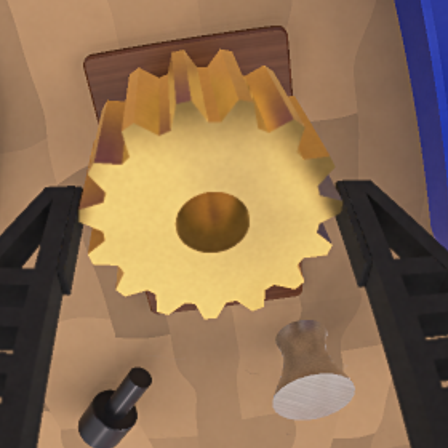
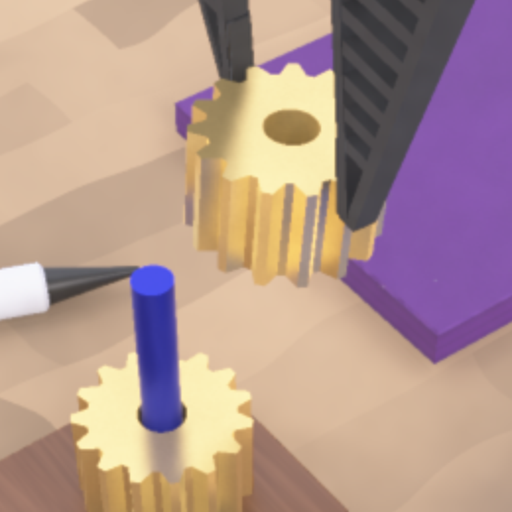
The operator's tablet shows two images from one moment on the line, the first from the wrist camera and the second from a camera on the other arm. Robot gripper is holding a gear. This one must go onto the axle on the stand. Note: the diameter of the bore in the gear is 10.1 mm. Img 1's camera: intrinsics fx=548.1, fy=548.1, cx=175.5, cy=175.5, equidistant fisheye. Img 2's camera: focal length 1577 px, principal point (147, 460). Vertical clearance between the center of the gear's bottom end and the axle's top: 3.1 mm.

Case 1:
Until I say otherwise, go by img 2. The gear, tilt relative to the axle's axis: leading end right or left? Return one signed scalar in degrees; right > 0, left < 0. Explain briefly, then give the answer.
Leading end at (282, 219)
20 mm back along its center line: (291, 131)
If it were straight, that would be at (284, 130)
The difference has a component of 7.1 px right
At about 5.83 px/mm, that's 7.1 / 5.83 = 1.2 mm
Its tail end leans asin(1.2 / 20) = 3° that way, so its leading end points left
=> -3

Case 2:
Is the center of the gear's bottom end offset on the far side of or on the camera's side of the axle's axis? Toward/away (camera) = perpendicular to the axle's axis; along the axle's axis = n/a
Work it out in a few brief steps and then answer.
Img 2: leading end at (282, 219), axle at (152, 280)
Img 1: leading end at (201, 151), axle at (198, 258)
Let g be the gap along the axis, d the offset away from img 2's camera, and s the offset to the right in img 2
s ≈ 23.9 mm
In img 2 it looks 9.2 mm out along the axis: 0.73 g + 0.68 d - 0.04 s = 9.2
In img 1 it looks -17.7 mm out along the axis: 0.67 g - 0.36 d - 0.65 s = -17.7
Solving: g = 3.0 mm, d = 11.7 mm
=> far side
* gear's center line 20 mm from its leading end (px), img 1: (212, 219)
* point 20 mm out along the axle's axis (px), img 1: (202, 335)
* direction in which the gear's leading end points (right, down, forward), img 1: [-0.03, -0.50, 0.87]
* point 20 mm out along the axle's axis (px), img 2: (146, 193)
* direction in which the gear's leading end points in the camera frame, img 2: [-0.01, 0.64, 0.77]
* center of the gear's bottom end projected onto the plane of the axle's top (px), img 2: (282, 232)
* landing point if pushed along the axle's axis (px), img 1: (201, 142)
